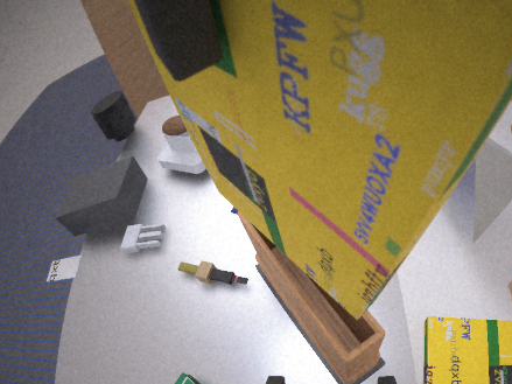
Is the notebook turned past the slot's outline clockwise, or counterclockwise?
counterclockwise

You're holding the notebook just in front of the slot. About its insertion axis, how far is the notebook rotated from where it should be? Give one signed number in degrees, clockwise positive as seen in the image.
-11°

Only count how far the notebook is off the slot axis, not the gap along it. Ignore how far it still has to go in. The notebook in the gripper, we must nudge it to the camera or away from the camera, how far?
To the camera, 5.2 mm.

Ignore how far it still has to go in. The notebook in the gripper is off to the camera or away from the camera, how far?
Away from the camera, 5.2 mm.

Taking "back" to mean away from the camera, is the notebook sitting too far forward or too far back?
too far back

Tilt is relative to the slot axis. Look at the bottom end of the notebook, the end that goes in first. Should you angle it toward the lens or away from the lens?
toward

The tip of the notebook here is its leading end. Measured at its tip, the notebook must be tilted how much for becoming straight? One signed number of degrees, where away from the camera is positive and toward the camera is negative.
-11°

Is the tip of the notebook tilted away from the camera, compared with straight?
Yes

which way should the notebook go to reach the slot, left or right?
right

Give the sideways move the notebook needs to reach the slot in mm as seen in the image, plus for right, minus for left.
+1.6 mm
